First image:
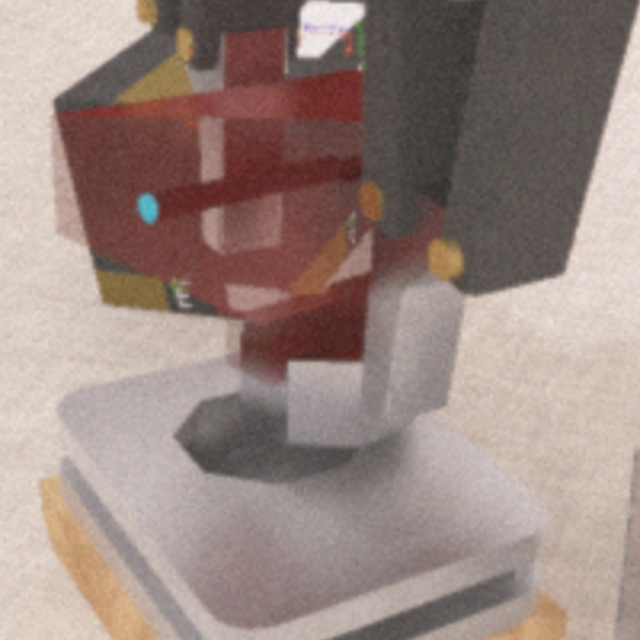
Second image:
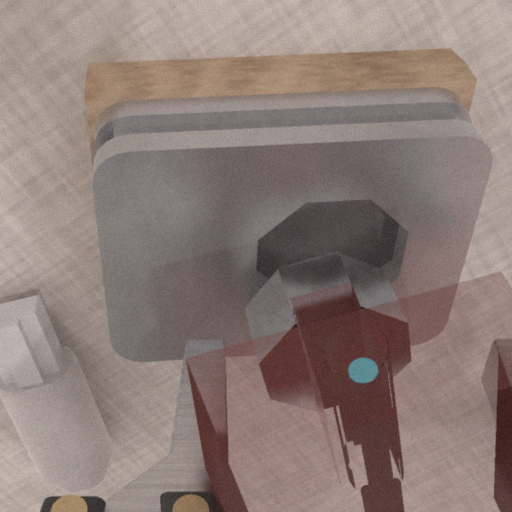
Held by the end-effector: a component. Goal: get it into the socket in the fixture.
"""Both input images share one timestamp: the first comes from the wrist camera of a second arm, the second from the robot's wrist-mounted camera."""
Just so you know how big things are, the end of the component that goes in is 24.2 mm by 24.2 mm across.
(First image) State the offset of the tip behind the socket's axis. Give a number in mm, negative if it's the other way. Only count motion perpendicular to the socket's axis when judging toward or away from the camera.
1.8

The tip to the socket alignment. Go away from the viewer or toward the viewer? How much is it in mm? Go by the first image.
1.8 mm toward

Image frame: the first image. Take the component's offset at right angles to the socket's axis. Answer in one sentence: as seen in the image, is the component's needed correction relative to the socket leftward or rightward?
Its needed correction is leftward.

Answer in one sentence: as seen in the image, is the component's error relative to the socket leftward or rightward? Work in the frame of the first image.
Its error is rightward.

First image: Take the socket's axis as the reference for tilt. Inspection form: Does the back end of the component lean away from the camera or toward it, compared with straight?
The back end leans 4° away from the camera.

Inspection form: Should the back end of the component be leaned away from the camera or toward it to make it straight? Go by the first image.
The back end should be leaned 4° toward the camera.

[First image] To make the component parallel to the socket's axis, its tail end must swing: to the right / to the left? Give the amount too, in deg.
1° right
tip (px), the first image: (330, 408)
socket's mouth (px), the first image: (272, 431)
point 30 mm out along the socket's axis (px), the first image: (275, 238)
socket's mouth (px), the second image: (330, 259)
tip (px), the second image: (316, 304)
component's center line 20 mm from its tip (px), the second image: (349, 398)
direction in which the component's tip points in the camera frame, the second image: [-0.15, -0.67, 0.73]
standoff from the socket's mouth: 2.7 mm
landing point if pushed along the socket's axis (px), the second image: (313, 293)
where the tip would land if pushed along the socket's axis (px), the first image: (330, 425)
